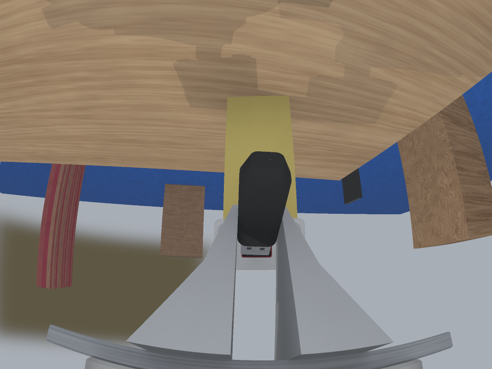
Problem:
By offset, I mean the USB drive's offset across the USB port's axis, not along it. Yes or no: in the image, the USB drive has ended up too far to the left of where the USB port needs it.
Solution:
Yes
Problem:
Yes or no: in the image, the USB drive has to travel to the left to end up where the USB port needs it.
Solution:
No
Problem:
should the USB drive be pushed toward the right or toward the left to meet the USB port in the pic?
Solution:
toward the right
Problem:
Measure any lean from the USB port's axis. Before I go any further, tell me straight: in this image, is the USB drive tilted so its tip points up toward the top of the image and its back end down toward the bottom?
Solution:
No
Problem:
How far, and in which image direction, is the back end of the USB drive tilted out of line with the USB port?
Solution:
6° to the right
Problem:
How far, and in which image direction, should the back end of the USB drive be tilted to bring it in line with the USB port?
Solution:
6° to the left
